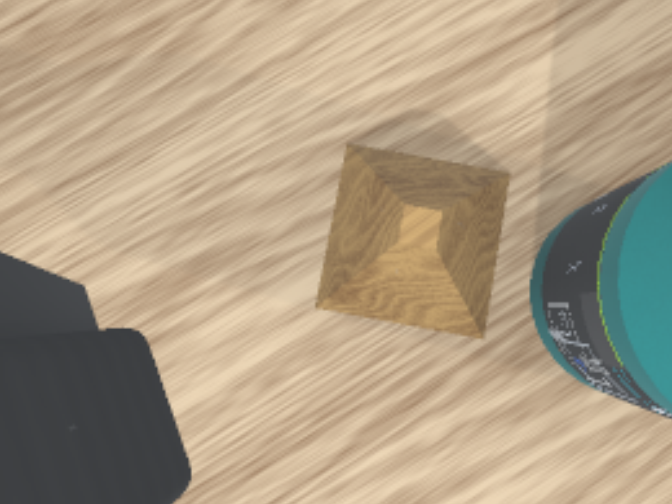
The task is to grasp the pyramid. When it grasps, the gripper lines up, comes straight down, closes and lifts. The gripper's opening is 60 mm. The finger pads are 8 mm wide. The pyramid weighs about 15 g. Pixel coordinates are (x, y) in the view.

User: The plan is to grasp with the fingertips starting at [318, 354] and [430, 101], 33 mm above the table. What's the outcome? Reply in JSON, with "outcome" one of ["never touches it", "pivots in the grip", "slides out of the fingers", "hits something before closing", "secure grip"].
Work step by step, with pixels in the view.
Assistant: Way in: clear.
Between the pads: nothing. They close 2 mm short of it.
Answer: {"outcome": "never touches it"}
